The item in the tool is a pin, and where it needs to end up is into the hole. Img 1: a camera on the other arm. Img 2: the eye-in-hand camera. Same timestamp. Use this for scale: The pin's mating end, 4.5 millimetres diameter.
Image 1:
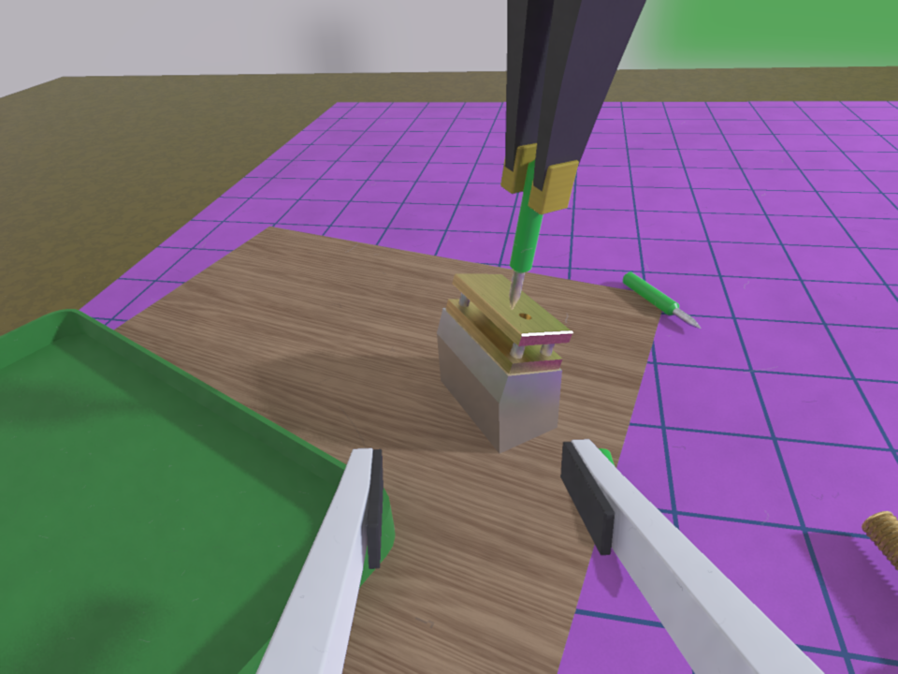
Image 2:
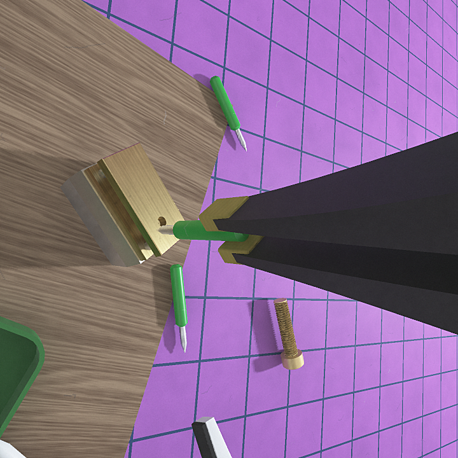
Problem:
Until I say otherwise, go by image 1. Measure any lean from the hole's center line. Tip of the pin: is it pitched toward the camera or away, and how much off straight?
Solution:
Away, 14°
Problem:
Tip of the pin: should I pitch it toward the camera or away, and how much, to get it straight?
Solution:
Toward, 14°
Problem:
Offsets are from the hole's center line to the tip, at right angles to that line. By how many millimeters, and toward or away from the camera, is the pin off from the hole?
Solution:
7 mm toward the camera.
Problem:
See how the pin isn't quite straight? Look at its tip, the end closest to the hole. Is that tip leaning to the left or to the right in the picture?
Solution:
Right
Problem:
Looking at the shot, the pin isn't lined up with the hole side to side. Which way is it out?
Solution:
Left
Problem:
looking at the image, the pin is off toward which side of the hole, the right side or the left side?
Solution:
the left side
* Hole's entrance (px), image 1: (525, 316)
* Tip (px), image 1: (511, 309)
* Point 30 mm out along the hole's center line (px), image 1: (547, 249)
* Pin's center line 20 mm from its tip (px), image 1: (520, 268)
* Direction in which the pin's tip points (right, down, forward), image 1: [-0.09, 0.76, 0.65]
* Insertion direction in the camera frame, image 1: [-0.23, 0.86, 0.46]
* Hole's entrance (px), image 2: (162, 221)
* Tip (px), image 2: (156, 229)
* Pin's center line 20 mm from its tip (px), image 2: (179, 229)
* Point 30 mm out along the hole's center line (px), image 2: (201, 207)
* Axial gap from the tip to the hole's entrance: 4 mm
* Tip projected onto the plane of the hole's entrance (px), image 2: (151, 231)
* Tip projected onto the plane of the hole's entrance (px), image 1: (508, 318)
